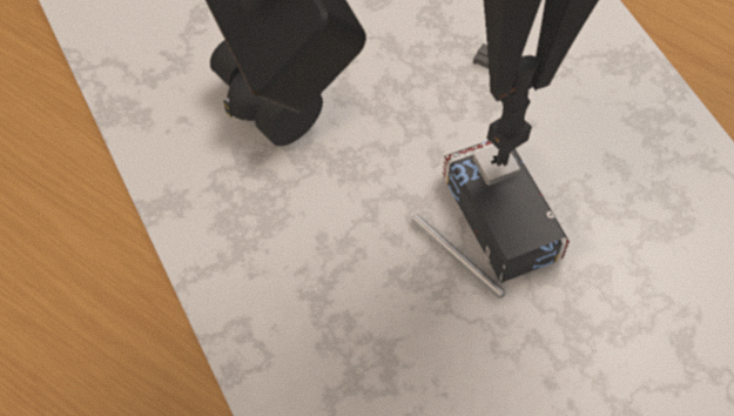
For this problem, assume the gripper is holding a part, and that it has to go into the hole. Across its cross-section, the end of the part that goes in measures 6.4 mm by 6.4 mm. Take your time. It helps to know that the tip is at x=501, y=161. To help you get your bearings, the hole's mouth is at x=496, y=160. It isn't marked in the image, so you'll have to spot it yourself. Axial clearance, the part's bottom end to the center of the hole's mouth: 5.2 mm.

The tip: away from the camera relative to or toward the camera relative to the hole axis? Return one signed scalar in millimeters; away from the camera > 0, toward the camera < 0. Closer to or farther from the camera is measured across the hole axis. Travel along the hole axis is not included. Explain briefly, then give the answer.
Tip at x=501, y=161, hole at x=496, y=160
Gap along the axis ≈ 5.2 mm
Pushed straight in, it lands at x=500, y=167
Its miss has a component of 6.0 px toward the camera
Scale that way ≈ 1.63 px/mm
Offset = 6.0 / 1.63 = 3.7 mm
Final answer: -3.7
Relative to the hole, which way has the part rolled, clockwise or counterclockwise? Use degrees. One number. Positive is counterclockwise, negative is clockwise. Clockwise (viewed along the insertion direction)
16
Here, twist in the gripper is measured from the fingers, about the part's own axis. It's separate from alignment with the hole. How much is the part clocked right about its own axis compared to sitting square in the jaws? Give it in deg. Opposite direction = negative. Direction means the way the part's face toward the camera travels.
15
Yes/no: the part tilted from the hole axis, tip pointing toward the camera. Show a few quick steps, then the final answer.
Tip at x=501, y=161
50 mm back along its center line: x=518, y=93
If it were straight, that would be at x=514, y=101
The difference has a component of 8.7 px away from the camera
At about 1.72 px/mm, that's 8.7 / 1.72 = 5.1 mm
Its upper end leans asin(5.1 / 50) = 6° that way, so its tip points toward the camera
Final answer: yes
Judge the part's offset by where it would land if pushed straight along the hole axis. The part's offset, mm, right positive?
2.6 mm
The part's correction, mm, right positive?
-2.6 mm
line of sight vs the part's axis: 40°
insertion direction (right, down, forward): [-0.08, 0.49, 0.87]
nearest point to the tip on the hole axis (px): x=498, y=155
